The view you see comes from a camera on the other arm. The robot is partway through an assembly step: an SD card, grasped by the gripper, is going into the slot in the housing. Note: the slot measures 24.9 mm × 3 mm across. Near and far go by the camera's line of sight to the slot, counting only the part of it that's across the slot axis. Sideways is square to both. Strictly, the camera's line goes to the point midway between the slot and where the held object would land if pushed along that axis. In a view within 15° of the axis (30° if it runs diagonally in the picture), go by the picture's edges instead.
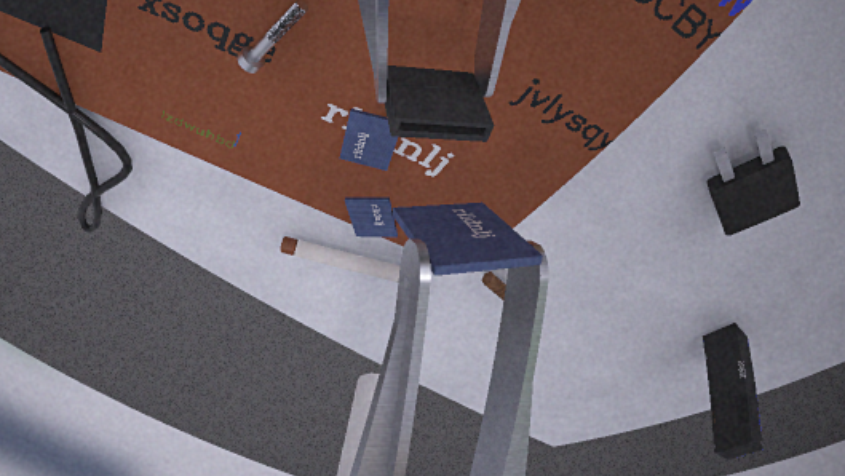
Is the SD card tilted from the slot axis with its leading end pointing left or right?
left
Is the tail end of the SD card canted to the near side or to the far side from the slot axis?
near side
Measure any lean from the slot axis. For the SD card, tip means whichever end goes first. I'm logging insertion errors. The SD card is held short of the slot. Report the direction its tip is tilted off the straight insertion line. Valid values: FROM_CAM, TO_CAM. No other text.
FROM_CAM
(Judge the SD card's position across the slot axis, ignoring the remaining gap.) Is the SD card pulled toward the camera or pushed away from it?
pushed
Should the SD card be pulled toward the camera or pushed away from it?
pulled
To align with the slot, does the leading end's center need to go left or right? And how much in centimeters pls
0.64 cm right
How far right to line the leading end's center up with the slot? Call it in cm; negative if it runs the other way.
+0.64
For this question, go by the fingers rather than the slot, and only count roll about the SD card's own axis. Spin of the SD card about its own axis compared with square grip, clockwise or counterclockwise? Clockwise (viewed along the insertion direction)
counterclockwise
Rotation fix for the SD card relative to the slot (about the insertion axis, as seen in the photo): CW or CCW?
CW
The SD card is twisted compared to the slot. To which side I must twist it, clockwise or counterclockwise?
Clockwise
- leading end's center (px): [438, 208]
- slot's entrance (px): [443, 130]
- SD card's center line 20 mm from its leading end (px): [468, 241]
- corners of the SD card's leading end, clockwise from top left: [392, 207], [482, 202], [481, 209], [392, 215]
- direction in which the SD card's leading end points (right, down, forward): [-0.11, -0.32, 0.94]
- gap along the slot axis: 2.34 cm
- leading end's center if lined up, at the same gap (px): [462, 196]
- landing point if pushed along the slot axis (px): [422, 141]
